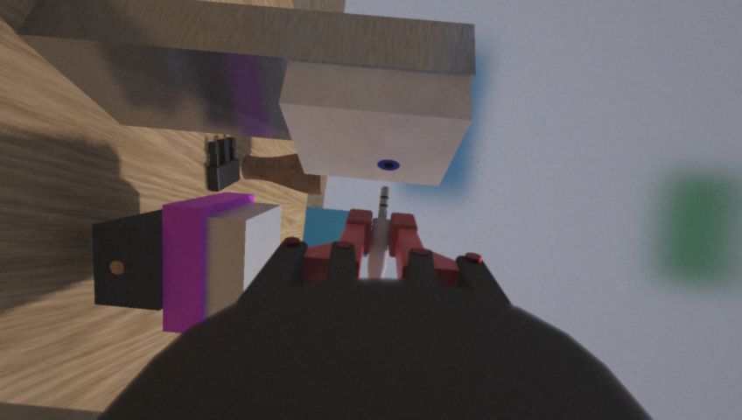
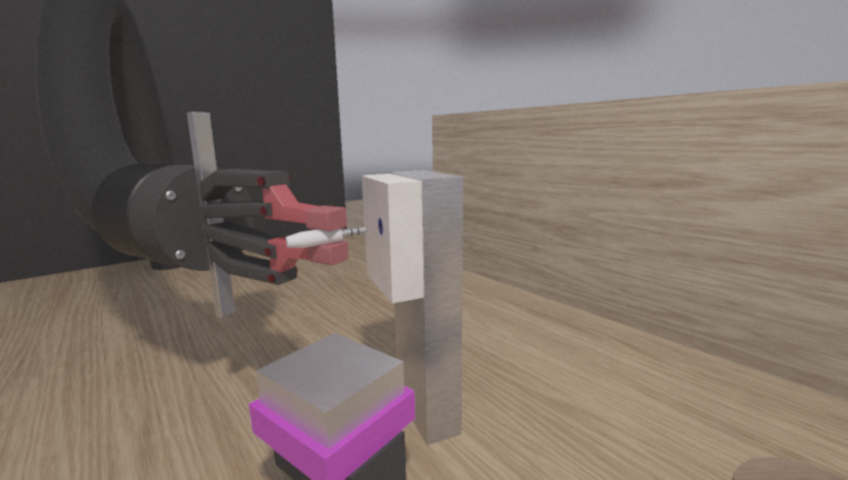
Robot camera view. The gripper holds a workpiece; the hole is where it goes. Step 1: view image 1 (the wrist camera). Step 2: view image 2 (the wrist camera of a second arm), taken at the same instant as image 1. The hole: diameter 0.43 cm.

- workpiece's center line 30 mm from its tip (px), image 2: (307, 239)
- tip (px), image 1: (385, 187)
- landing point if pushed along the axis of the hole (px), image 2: (382, 228)
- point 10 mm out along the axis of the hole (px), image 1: (386, 187)
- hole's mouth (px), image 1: (388, 165)
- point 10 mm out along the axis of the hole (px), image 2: (362, 228)

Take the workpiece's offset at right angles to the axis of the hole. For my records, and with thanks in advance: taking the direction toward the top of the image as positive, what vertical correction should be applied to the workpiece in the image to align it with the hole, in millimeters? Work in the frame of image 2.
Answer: +1.0 mm

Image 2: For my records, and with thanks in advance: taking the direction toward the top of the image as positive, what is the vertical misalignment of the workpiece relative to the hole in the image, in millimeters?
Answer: -1.0 mm
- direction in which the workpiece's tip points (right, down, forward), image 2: [0.87, -0.16, 0.46]
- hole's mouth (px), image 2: (380, 226)

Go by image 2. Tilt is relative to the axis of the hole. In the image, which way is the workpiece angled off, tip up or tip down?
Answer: Tip up

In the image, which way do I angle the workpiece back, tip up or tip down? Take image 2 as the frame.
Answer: Tip down
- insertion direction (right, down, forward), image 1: [0.09, -0.93, 0.35]

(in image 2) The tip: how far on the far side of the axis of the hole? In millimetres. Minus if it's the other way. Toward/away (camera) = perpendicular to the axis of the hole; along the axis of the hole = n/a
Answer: -2.9

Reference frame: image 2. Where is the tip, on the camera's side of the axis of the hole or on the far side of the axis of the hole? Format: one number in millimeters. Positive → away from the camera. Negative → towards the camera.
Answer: -2.9
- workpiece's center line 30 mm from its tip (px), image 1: (377, 259)
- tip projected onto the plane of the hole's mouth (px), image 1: (387, 168)

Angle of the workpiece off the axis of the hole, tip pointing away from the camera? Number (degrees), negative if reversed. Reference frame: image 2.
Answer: 5.8

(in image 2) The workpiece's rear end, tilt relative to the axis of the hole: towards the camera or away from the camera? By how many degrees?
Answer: towards, 5.8°
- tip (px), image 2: (366, 229)
